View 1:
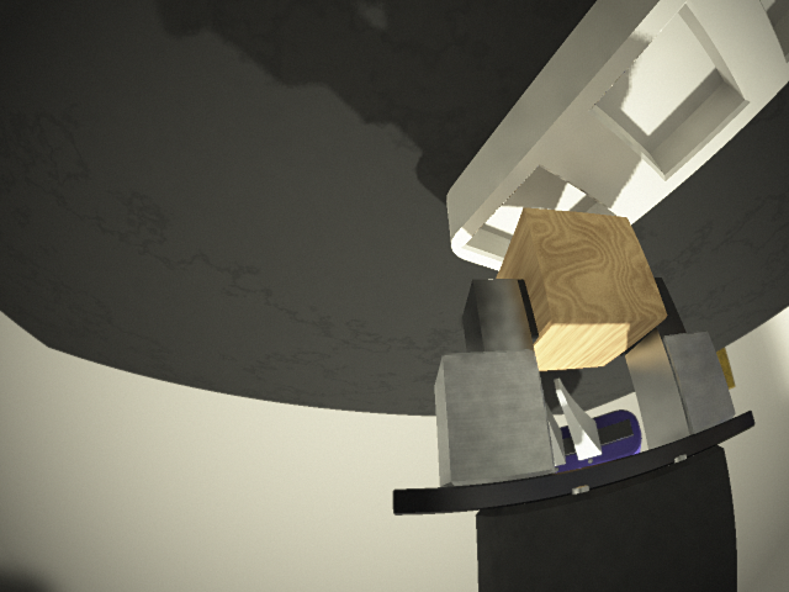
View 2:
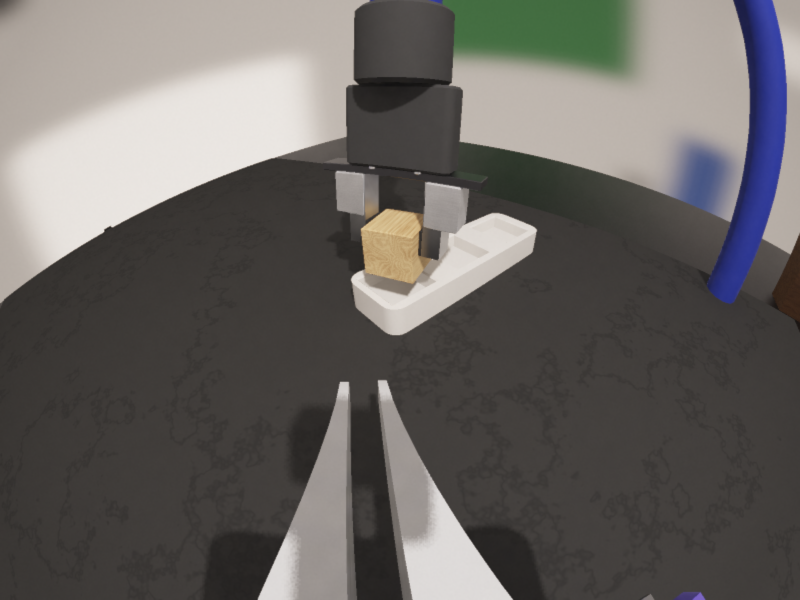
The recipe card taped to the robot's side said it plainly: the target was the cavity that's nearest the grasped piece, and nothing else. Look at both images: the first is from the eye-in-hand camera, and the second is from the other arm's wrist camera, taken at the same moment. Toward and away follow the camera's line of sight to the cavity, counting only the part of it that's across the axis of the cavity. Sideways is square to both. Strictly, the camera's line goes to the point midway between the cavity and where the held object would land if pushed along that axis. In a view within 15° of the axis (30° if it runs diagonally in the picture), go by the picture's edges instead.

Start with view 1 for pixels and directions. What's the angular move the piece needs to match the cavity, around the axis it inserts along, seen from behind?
25 degrees clockwise

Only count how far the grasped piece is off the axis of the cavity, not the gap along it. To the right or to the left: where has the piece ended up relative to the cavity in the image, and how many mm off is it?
To the right, 3.4 mm

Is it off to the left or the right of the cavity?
right

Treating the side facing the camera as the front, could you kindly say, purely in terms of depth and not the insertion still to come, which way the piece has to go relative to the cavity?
Toward the back
